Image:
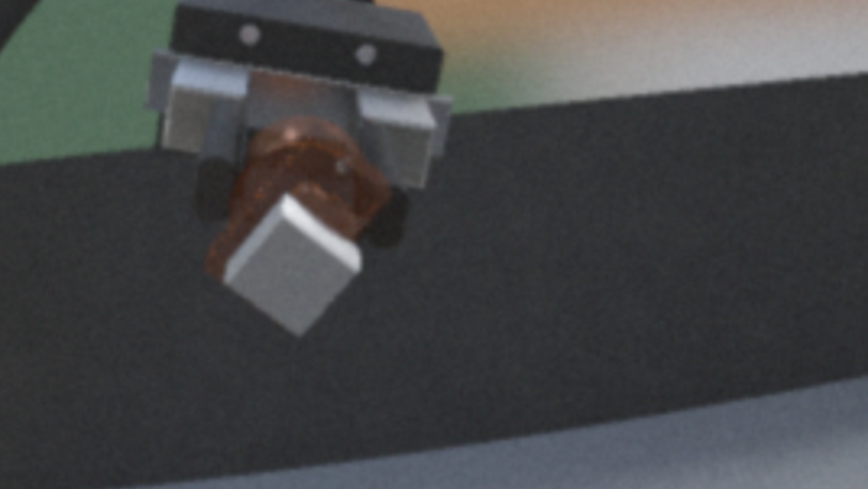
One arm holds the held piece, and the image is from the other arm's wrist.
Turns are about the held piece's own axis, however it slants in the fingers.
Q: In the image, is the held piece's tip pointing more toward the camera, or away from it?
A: Toward
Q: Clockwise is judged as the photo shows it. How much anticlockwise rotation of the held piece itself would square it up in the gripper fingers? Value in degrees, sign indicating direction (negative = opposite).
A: 29
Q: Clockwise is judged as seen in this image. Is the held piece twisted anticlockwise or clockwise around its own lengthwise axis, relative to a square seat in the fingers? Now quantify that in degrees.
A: 29° clockwise
